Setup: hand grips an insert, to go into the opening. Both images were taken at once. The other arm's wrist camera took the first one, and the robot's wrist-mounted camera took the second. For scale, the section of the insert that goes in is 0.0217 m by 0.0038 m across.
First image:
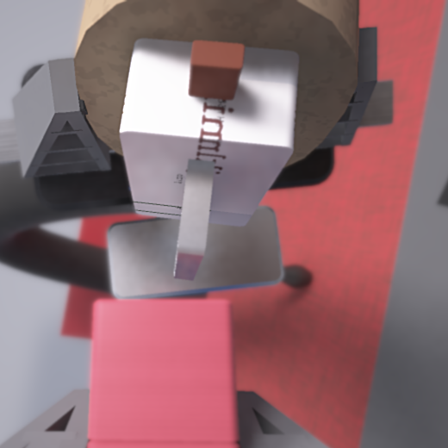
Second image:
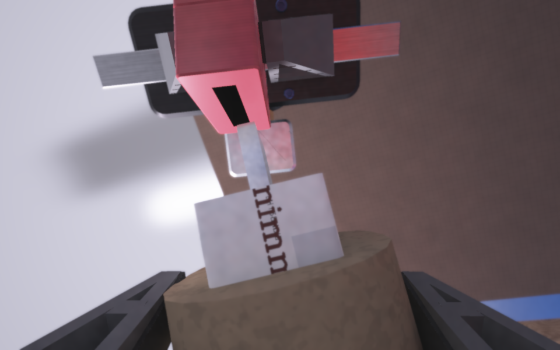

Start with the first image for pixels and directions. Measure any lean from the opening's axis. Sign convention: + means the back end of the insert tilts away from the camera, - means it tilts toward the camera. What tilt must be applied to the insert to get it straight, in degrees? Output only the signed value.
+2
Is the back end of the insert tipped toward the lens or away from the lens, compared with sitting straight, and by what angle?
Toward the lens, 2°
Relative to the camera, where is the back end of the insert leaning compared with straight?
Toward the camera
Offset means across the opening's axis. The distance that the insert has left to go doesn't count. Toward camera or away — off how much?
1.6 mm away from the camera.
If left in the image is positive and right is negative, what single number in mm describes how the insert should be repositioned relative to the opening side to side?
+3.8 mm
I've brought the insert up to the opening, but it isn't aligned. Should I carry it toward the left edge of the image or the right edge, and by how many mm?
The left edge, 3.8 mm
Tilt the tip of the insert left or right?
Right
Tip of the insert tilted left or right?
Left
